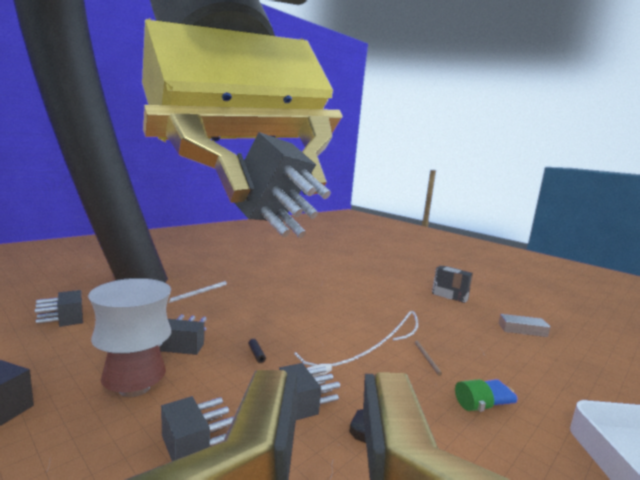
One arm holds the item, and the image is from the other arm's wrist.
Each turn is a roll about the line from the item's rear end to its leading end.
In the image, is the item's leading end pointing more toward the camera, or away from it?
Toward

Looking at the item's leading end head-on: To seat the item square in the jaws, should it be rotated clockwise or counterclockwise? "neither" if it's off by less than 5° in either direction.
Counterclockwise
